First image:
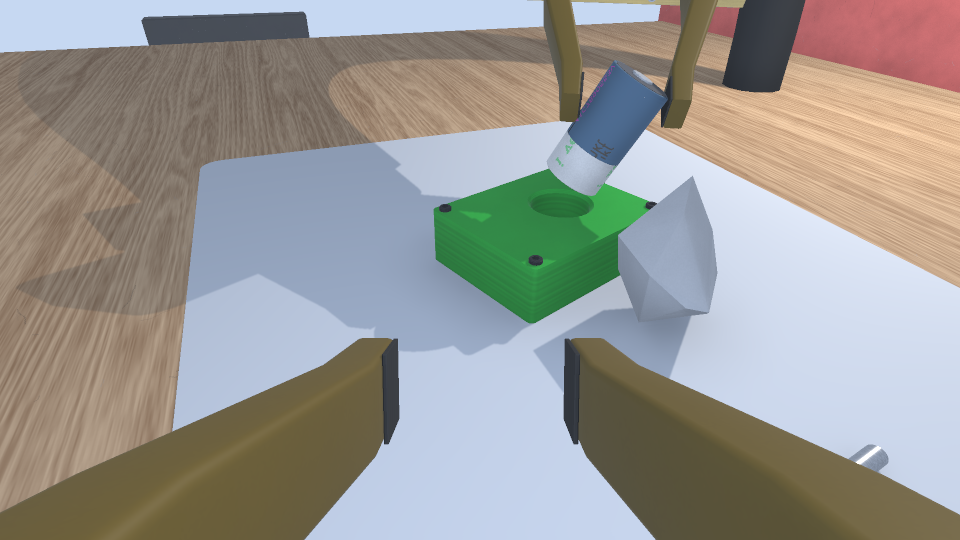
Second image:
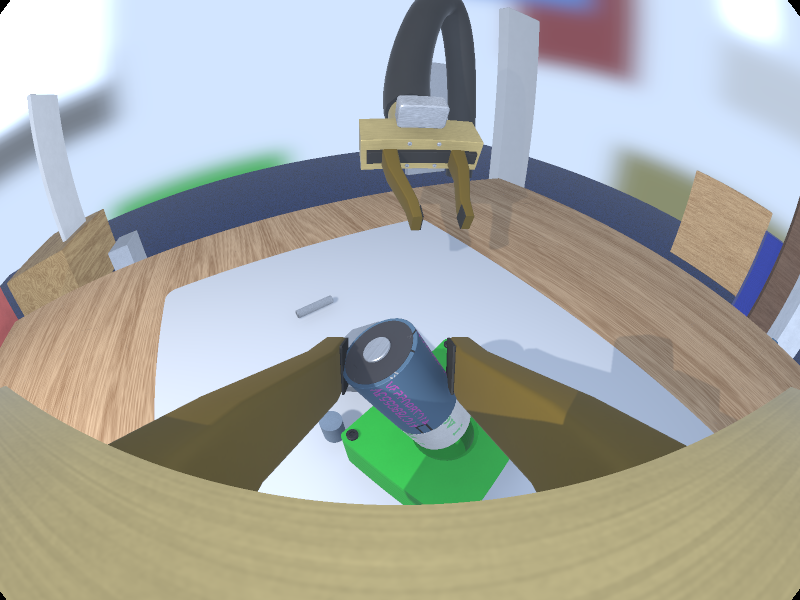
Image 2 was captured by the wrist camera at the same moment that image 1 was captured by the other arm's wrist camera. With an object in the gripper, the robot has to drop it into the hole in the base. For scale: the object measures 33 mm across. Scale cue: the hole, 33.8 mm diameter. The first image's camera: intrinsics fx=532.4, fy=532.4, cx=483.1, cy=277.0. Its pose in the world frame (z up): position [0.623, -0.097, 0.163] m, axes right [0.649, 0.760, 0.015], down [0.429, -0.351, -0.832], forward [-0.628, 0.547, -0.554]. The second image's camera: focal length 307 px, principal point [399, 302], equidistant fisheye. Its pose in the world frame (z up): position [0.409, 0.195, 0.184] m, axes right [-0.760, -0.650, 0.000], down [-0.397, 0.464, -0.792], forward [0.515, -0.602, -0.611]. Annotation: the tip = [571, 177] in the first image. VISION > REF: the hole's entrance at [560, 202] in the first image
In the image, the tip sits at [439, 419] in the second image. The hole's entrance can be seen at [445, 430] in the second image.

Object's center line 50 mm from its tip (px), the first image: [627, 98]
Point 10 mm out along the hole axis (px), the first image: [562, 186]
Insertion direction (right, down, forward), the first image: [-0.01, 0.83, 0.55]
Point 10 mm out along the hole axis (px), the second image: [447, 421]
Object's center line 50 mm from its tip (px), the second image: [391, 366]
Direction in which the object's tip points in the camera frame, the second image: [0.47, 0.68, 0.55]
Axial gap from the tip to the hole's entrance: 14.9 mm
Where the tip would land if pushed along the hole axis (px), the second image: [437, 433]
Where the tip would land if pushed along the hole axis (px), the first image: [568, 201]

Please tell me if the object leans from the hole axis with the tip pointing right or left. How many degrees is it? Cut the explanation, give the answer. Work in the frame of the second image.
Right, 26.7°

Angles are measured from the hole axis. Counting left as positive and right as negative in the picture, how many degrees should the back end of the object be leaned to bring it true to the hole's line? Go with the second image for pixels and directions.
-26.7°

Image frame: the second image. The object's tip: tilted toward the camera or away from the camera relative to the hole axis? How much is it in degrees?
Away, 9.6°

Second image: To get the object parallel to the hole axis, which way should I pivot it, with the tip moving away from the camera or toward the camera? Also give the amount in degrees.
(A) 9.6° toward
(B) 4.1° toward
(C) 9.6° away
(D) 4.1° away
A

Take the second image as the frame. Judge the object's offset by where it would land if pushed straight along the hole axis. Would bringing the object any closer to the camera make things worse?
Yes

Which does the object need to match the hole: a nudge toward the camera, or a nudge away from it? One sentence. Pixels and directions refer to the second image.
It needs a nudge away from the camera.

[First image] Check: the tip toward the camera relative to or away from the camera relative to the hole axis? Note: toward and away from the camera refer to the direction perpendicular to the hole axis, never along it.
Away
